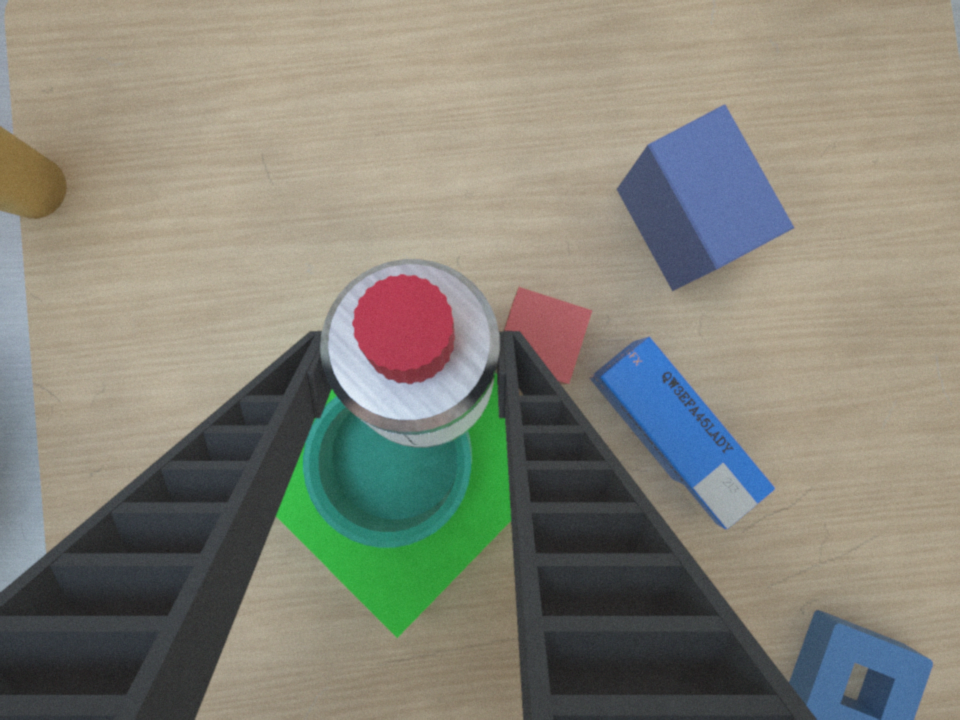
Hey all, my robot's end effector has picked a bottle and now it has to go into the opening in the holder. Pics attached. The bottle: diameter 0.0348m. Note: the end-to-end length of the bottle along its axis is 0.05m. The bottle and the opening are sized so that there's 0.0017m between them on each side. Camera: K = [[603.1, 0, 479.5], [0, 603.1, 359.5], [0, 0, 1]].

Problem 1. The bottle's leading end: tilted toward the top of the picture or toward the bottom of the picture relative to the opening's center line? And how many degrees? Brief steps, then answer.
Leading end at x=423, y=379
50 mm back along its center line: x=403, y=322
If it were straight, that would be at x=397, y=375
The difference has a component of 53.3 px toward the top of the picture
At about 5.81 px/mm, that's 53.3 / 5.81 = 9.2 mm
Its tail end leans asin(9.2 / 50) = 11° that way, so its leading end points toward the bottom of the picture
So: Down, 11°

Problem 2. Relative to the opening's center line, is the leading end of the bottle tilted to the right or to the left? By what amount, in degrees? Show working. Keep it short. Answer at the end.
Leading end at x=423, y=379
50 mm back along its center line: x=403, y=322
If it were straight, that would be at x=397, y=375
The difference has a component of 4.7 px to the right
At about 5.83 px/mm, that's 4.7 / 5.83 = 0.8 mm
Its tail end leans asin(0.8 / 50) = 1° that way, so its leading end points to the left
So: Left, 1°

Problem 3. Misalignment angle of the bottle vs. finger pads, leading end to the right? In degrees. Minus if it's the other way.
-1

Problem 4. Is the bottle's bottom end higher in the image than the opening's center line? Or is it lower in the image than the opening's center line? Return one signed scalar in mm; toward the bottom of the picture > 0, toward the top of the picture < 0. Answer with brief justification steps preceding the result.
Leading end at x=423, y=379, opening at x=386, y=462
Gap along the axis ≈ 11.7 mm
Pushed straight in, it lands at x=427, y=379
Its miss has a component of 82.9 px toward the top of the picture
Scale that way ≈ 3.69 px/mm
Offset = 82.9 / 3.69 = 22.5 mm
So: -22.5
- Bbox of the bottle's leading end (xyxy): [362, 321, 483, 439]
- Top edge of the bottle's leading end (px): x=424, y=321
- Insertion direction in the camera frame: [0.00, 0.05, 1.00]
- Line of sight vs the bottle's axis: 12°
